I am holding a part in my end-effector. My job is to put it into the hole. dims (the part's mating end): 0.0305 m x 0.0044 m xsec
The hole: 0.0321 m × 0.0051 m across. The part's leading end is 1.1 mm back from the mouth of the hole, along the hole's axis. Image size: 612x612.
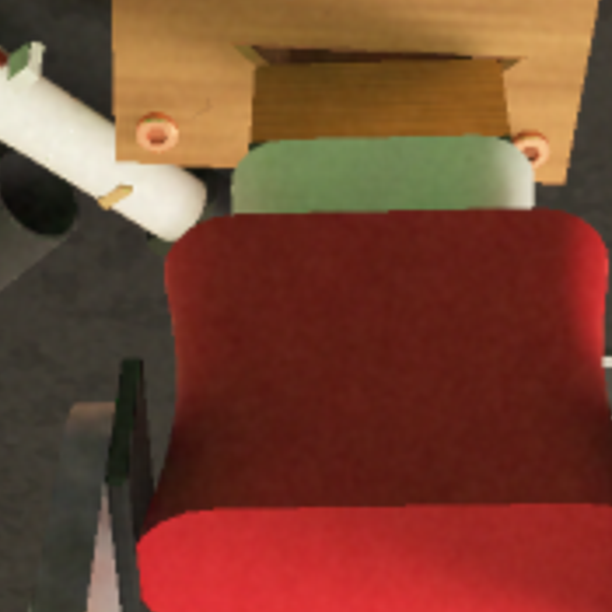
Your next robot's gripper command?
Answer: Twist the part 5 degrees clockwise, as seen from its tail end. Then guide it straight in.
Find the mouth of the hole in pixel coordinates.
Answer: [375, 73]
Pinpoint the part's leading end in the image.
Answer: [377, 76]
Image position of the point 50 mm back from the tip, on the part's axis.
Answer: [387, 339]
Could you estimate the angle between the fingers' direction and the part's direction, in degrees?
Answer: 0 degrees
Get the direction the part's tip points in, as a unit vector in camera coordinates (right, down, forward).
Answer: [0.01, -0.66, 0.75]
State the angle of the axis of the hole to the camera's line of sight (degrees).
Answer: 32 degrees
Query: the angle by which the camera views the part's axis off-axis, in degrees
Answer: 32 degrees
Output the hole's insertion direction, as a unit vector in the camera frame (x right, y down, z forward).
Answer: [0.01, -0.66, 0.75]
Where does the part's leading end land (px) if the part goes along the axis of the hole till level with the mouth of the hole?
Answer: [377, 72]
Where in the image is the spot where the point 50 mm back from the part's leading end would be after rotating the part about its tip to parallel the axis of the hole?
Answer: [388, 339]
